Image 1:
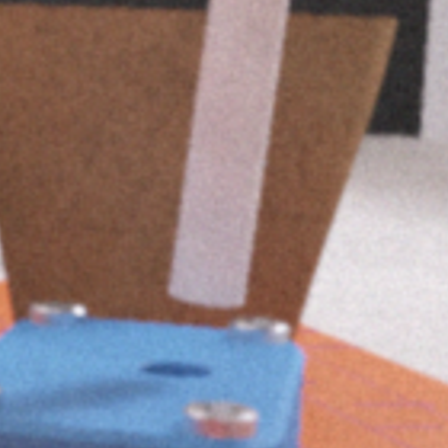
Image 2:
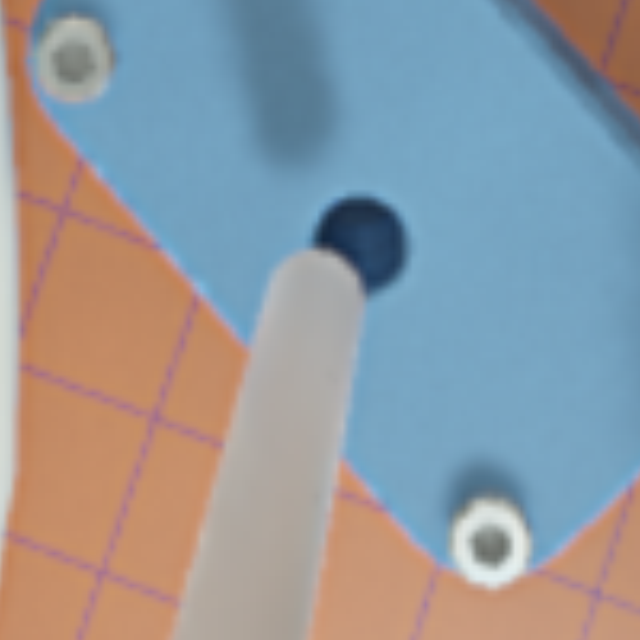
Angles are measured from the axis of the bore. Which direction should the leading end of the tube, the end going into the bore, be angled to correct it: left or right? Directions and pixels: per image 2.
left
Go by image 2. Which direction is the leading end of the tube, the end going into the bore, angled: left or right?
right
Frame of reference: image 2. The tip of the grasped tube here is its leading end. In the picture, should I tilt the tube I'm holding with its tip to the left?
Yes
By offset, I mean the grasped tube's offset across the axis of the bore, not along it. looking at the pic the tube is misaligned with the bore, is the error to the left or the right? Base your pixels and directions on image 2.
to the left
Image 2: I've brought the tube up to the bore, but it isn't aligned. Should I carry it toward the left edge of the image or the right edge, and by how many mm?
The right edge, 3.6 mm
